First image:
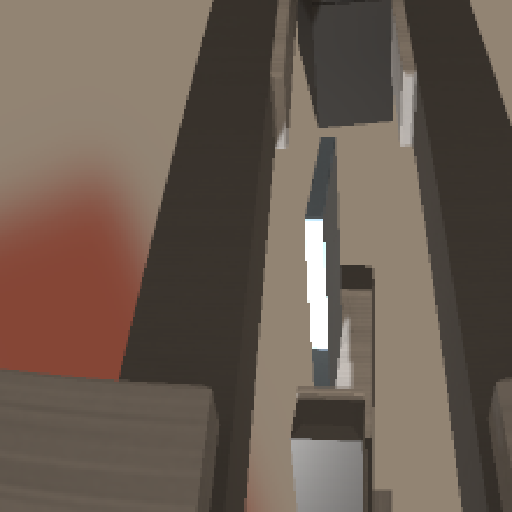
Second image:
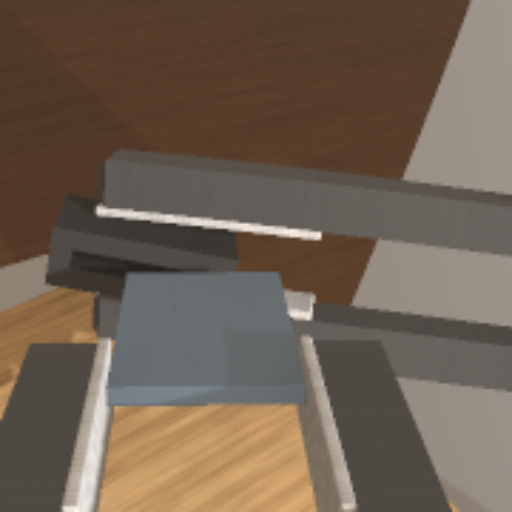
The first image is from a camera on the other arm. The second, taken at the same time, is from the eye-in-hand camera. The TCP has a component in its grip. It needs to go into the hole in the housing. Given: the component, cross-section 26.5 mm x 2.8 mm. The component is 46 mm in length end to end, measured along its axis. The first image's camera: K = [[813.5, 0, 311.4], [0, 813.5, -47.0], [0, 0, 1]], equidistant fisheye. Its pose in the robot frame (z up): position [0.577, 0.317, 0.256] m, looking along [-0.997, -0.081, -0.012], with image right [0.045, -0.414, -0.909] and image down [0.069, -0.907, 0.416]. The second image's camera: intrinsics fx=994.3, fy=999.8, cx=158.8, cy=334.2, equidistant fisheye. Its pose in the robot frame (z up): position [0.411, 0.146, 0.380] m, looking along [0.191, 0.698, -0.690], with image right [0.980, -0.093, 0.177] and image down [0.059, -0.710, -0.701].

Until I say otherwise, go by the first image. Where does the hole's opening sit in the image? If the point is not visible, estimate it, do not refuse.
[340, 78]
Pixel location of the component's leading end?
[321, 174]
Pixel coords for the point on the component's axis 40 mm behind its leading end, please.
[329, 353]
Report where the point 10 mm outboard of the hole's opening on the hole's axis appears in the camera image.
[342, 131]
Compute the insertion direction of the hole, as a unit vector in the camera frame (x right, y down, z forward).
[-0.05, -0.97, -0.26]
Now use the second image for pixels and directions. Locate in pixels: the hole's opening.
[140, 272]
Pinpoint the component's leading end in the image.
[203, 279]
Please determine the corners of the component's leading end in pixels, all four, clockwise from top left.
[127, 273], [278, 271], [278, 286], [127, 288]
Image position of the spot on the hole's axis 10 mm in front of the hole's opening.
[137, 290]
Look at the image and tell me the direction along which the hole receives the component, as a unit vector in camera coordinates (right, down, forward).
[0.03, -0.39, 0.92]
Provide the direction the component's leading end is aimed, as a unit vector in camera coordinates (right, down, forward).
[0.03, -0.38, 0.92]
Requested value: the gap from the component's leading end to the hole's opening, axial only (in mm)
12.0 mm
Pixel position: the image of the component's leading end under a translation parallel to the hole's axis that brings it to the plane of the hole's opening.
[202, 258]
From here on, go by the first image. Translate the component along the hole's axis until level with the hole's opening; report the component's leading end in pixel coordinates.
[318, 108]
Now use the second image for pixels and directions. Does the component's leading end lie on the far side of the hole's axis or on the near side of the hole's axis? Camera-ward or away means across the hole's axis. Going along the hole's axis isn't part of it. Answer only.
near side
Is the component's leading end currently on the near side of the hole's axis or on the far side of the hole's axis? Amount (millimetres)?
near side, 3.7 mm
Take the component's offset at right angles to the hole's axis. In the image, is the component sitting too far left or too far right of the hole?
Right
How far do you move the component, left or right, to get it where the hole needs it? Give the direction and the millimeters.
11.4 mm left
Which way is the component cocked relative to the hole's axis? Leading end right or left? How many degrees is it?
left, 0.1°
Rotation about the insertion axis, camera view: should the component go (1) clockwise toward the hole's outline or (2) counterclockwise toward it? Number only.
1
